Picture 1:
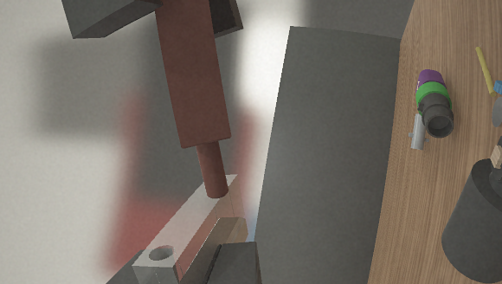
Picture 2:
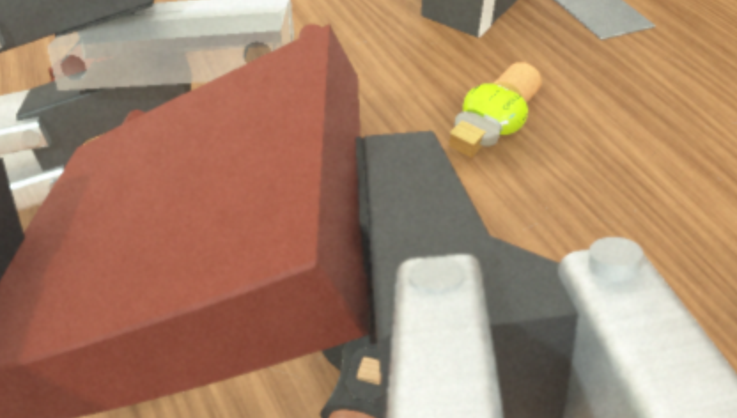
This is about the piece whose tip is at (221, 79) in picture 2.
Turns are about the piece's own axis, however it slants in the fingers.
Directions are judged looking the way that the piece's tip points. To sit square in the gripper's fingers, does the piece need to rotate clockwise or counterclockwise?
Clockwise
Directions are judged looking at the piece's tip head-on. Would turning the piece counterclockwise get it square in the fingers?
Yes
